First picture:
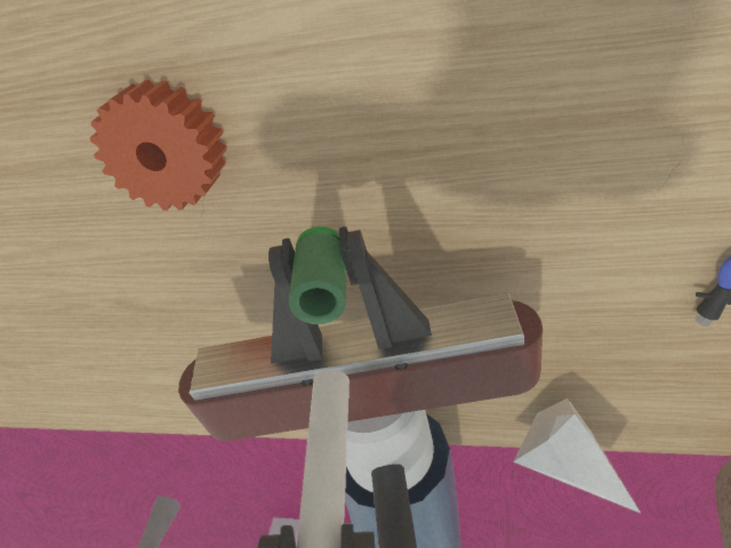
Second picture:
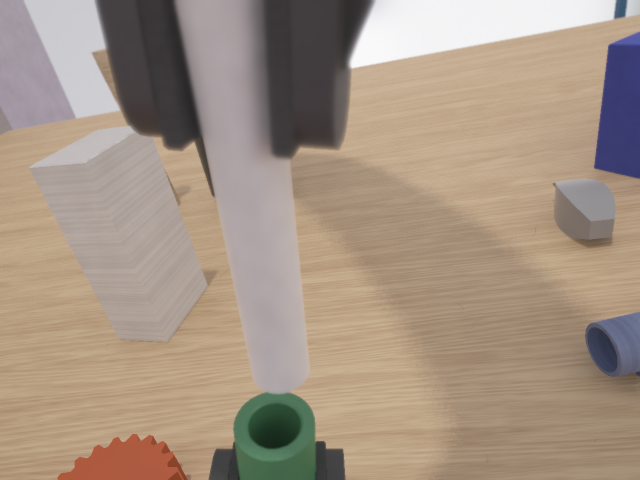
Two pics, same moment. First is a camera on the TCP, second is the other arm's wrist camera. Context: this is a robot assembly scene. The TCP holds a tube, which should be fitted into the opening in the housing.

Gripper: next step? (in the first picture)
Tilt the tube's back end 2° right and 4° closer to the camera, pivoting on its tip. Move the tube 4.5 mm left and 6.3 mm closer to the camera. Then push it straight in.
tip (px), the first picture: (331, 380)
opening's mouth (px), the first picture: (317, 303)
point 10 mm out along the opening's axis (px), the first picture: (316, 328)
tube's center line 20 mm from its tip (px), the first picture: (326, 453)
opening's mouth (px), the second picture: (274, 423)
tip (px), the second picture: (280, 369)
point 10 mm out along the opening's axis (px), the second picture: (272, 387)
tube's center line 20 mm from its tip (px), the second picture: (265, 269)
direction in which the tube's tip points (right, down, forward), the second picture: [0.06, 0.82, 0.57]
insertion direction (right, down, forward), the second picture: [0.00, 0.86, 0.51]
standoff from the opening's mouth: 22.5 mm
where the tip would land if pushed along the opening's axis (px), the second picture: (285, 457)
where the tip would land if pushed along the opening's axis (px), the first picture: (332, 320)

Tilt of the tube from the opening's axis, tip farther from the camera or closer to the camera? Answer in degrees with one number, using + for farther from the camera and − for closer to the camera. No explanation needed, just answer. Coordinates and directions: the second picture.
3

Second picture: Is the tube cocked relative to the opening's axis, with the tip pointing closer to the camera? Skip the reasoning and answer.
no

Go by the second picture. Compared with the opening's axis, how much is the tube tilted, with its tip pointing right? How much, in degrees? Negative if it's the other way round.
4

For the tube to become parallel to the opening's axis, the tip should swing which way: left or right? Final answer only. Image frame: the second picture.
left
